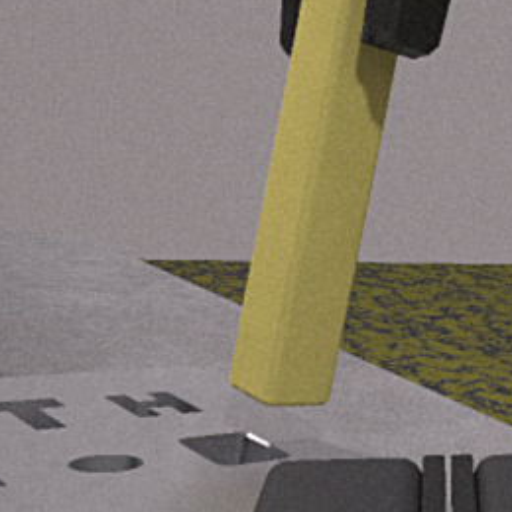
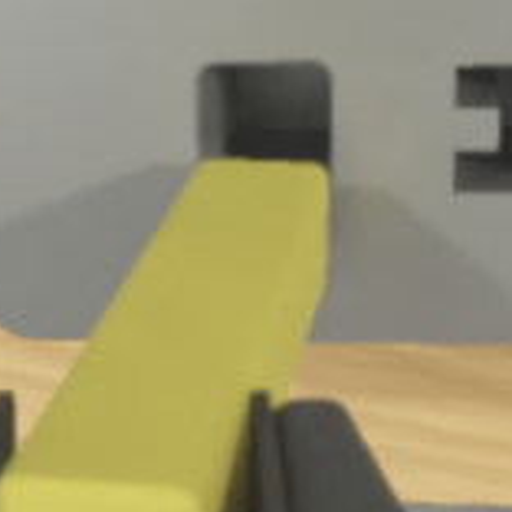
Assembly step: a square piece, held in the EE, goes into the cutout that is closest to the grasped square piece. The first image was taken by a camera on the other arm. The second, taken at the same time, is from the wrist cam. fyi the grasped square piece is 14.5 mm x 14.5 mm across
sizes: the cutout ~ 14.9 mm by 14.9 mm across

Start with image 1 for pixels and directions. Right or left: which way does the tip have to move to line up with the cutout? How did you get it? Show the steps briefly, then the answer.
Tip at (277, 395), cutout at (234, 448)
Gap along the axis ≈ 9.0 mm
Pushed straight in, it lands at (271, 442)
Its miss has a component of 35.7 px right
Scale that way ≈ 5.53 px/mm
Offset = 35.7 / 5.53 = 6.5 mm
Final answer: left
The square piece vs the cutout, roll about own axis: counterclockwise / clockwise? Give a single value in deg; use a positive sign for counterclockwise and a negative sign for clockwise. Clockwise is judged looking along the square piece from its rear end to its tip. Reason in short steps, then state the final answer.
Across its tip, its midline runs from (249, 396) to (305, 395)
Matched to the cutout, that would run from (249, 396) to (304, 394)
So it's rolled about 2° clockwise
Final answer: -2
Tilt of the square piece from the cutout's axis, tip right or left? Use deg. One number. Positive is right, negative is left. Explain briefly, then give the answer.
Tip at (277, 395)
50 mm back along its center line: (329, 130)
If it were straight, that would be at (314, 128)
The difference has a component of 15.2 px right
At about 5.53 px/mm, that's 15.2 / 5.53 = 2.7 mm
Its rear end leans asin(2.7 / 50) = 3° that way, so its tip points left
Final answer: -3
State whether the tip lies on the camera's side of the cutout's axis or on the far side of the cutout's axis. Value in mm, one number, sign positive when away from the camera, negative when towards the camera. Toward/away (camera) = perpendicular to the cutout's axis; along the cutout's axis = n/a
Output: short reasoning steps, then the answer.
Image 1: tip at (277, 395), cutout at (234, 448)
Image 2: tip at (261, 224), cutout at (264, 131)
Let g be the gap along the axis, d the offset away from image 1's camera, and s the offset to the right in image 1
s ≈ 6.5 mm
In image 1 it looks 10.2 mm out along the axis: 0.95 g + 0.3 d = 10.2
In image 2 it looks 4.5 mm across the axis (right is positive): 0.99 d - 0.15 s = 4.5
Solving: g = 9.0 mm, d = 5.5 mm
Final answer: +5.5
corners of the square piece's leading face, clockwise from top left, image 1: (231, 385), (286, 385), (324, 405), (267, 407)
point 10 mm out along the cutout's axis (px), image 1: (241, 394)
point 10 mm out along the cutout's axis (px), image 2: (254, 149)
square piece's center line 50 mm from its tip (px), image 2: (186, 385)
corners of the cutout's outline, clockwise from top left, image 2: (196, 65), (330, 63), (330, 197), (200, 197)
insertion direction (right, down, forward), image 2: [0.18, -0.33, 0.93]
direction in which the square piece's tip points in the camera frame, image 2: [0.20, -0.37, 0.91]
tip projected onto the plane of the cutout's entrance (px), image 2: (269, 205)
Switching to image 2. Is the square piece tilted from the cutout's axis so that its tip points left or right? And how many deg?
right, 2 degrees
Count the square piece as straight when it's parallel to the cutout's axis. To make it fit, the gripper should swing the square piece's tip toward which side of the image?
Left
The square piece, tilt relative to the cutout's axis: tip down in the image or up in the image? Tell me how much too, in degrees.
up, 3 degrees
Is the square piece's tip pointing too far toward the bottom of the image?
No
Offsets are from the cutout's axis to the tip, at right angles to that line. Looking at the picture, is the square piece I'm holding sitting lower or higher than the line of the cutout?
lower
